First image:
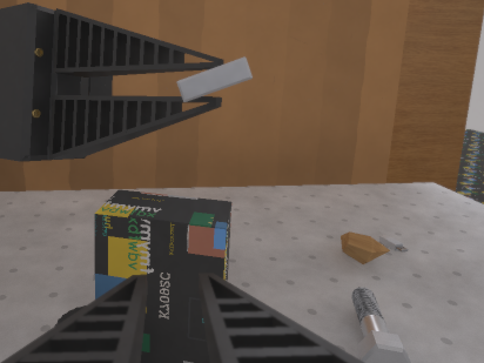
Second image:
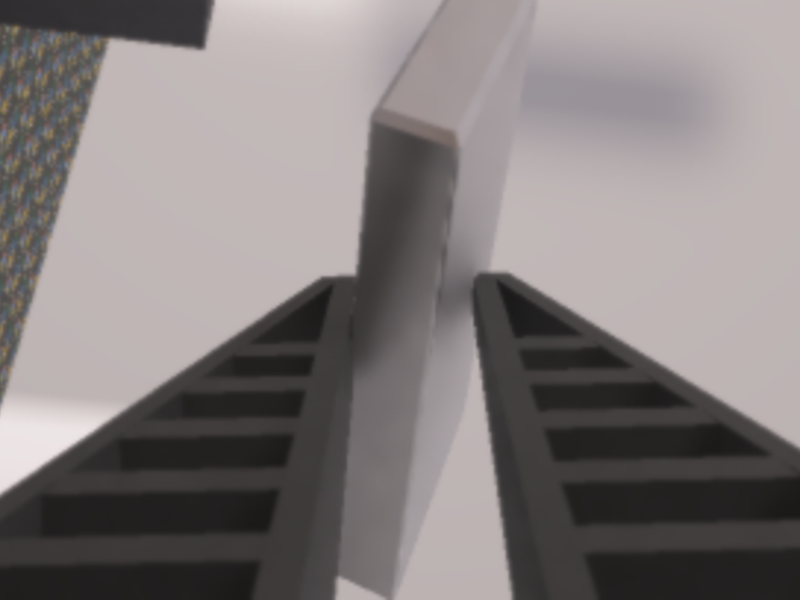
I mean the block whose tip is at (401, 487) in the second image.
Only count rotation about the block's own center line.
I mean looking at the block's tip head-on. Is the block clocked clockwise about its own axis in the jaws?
no

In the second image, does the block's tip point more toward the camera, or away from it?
away

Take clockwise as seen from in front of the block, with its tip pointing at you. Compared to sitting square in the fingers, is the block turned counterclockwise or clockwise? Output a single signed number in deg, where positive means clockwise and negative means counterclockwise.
-22

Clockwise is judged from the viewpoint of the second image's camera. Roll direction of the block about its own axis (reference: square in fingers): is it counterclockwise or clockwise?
clockwise
